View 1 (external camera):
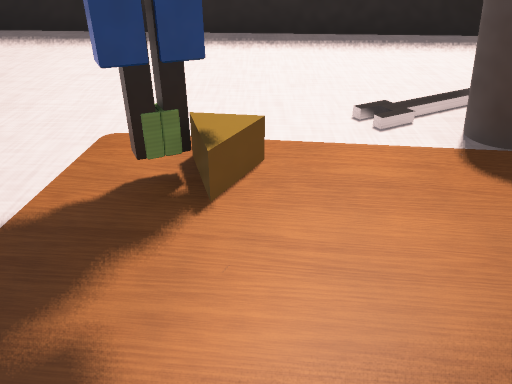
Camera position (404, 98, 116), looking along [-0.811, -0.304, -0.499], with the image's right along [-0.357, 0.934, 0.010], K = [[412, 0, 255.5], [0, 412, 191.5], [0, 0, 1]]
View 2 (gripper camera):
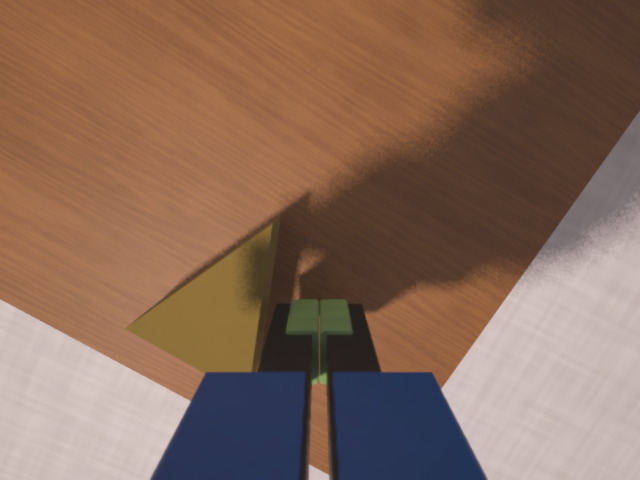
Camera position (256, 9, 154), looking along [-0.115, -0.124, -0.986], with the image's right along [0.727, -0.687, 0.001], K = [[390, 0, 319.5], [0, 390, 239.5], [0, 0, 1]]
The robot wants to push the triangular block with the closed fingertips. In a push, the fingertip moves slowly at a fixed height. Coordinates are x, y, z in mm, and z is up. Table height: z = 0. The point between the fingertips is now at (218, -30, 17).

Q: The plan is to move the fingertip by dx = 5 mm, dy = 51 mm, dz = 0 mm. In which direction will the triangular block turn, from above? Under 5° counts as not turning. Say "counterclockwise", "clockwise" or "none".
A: counterclockwise

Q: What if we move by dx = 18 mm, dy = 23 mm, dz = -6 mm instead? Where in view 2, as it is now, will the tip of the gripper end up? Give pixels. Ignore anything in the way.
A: (311, 243)

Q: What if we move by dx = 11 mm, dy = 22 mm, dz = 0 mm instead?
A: (299, 259)

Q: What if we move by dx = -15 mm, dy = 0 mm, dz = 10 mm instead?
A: (288, 360)

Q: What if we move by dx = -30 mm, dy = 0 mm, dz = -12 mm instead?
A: (266, 358)
